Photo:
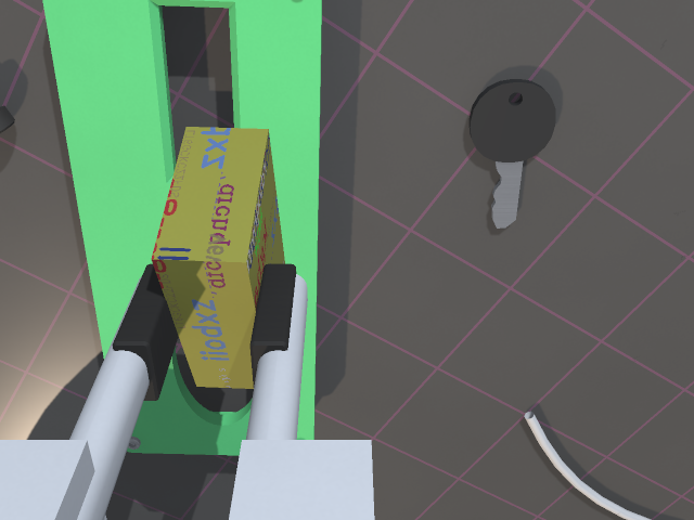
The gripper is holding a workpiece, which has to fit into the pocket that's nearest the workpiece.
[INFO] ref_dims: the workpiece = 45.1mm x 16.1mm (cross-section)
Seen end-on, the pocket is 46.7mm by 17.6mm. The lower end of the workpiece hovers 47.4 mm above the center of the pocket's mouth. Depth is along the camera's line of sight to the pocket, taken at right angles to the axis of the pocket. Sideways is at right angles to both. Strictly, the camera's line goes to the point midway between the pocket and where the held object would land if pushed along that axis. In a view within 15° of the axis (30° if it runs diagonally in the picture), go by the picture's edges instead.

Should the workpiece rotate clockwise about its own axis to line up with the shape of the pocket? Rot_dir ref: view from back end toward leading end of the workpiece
Yes
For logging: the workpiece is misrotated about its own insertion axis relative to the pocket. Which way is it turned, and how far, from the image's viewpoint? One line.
counterclockwise 2 degrees
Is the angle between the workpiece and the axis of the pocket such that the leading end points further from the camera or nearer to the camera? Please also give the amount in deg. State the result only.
Nearer, 21°
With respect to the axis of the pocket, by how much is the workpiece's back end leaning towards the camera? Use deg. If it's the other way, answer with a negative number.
-21
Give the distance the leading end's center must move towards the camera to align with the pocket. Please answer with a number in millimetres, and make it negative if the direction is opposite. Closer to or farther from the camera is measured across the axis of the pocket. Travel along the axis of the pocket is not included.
0.1
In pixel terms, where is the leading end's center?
(241, 205)
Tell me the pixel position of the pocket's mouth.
(198, 98)
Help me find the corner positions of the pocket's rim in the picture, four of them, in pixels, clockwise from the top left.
(156, 7), (227, 9), (235, 179), (172, 177)
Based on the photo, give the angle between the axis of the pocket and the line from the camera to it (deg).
22°
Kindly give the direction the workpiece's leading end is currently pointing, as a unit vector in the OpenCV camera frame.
[0.05, -0.79, 0.61]
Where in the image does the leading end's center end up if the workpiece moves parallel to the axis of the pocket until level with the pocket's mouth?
(262, 125)
